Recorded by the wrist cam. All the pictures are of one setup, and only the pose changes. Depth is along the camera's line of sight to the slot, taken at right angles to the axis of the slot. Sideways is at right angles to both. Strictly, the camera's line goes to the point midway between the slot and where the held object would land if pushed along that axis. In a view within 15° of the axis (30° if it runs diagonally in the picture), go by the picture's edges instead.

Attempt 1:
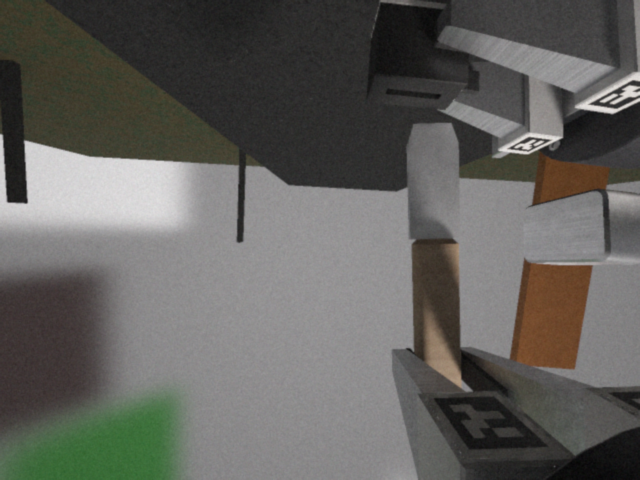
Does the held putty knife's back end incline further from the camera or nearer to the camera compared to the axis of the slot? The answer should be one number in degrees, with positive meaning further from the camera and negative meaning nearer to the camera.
+9
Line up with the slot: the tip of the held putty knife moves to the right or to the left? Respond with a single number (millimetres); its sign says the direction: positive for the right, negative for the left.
-7
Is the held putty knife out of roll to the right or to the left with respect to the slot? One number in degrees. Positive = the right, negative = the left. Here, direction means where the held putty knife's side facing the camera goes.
-1
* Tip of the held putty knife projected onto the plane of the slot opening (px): (432,103)

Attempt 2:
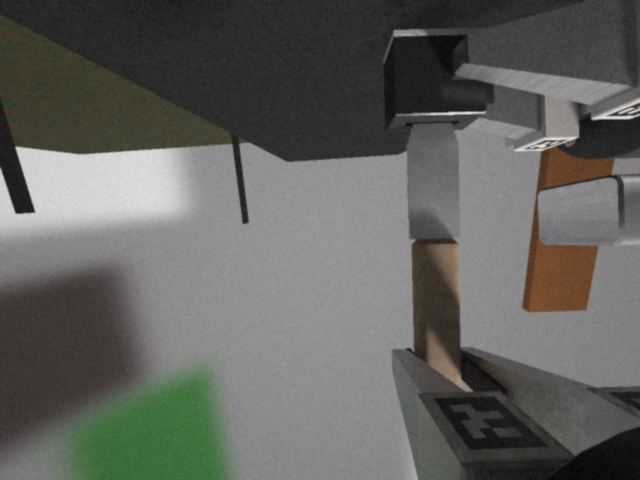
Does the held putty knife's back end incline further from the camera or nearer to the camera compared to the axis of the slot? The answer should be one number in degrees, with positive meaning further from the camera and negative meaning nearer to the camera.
0
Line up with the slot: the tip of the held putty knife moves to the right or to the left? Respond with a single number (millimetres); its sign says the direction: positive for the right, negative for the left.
0
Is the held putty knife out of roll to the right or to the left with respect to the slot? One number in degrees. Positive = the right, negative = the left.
0
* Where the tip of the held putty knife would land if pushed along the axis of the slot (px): (431,123)

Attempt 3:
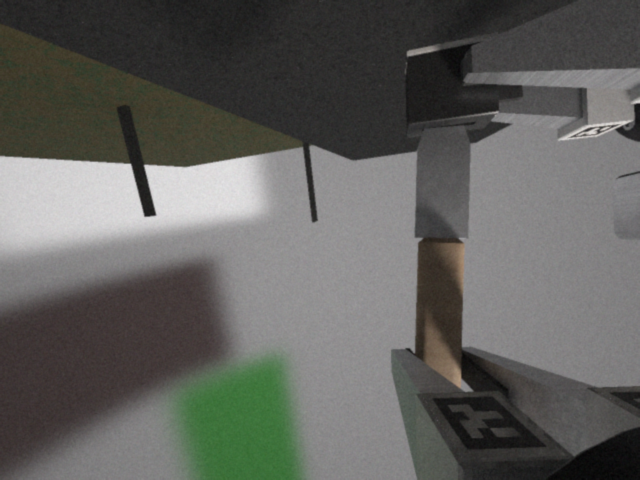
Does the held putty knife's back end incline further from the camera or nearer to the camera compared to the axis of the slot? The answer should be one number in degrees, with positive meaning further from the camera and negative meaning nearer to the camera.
-4
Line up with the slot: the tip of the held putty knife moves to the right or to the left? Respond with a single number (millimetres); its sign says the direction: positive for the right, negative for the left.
+2
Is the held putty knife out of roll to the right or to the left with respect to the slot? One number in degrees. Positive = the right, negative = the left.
0
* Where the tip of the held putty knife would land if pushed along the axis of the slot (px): (443,120)

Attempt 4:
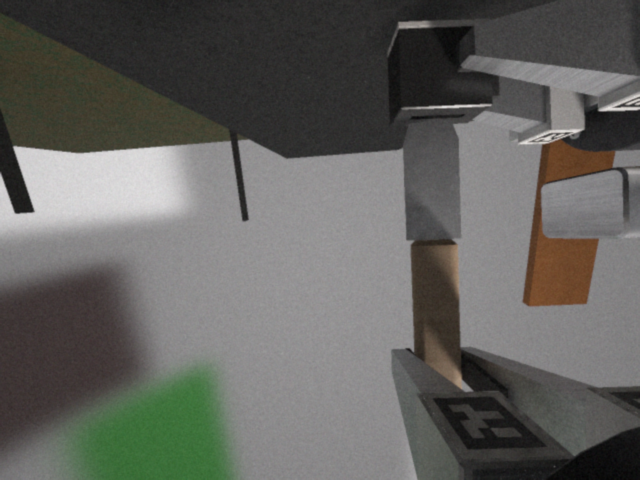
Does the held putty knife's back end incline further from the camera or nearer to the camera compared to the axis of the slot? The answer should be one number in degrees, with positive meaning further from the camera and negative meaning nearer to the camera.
+1
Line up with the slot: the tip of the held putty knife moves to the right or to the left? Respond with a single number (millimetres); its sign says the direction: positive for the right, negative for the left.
+3
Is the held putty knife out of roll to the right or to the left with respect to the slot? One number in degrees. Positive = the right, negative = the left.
-14
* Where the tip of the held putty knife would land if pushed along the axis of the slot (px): (428,114)

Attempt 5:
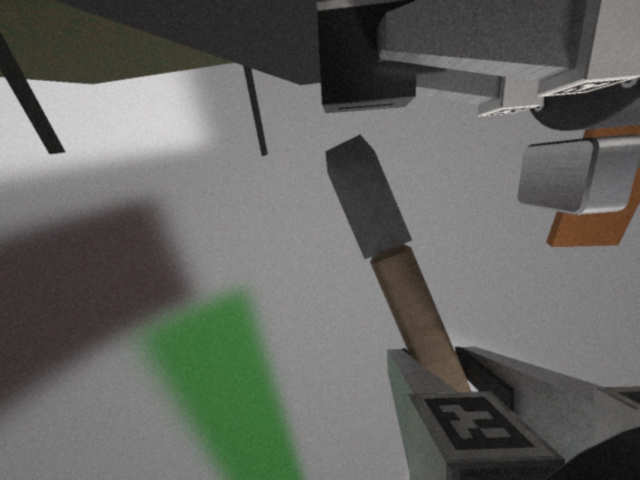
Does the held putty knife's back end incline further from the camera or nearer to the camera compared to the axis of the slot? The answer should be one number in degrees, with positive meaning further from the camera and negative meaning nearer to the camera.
-11
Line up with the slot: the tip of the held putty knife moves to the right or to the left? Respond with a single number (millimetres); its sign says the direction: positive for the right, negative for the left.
+9
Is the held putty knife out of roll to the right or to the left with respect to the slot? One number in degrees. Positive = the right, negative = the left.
0
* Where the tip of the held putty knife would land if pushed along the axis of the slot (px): (341,106)

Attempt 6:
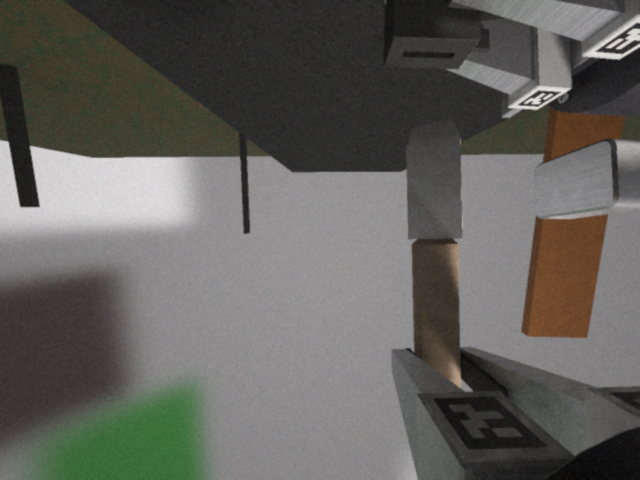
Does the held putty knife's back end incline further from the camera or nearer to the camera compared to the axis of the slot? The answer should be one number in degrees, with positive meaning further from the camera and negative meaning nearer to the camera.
+5
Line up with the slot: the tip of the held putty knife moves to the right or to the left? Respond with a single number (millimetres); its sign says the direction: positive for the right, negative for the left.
-2
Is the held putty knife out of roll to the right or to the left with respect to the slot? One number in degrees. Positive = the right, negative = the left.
-32
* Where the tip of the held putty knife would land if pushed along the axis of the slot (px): (432,50)
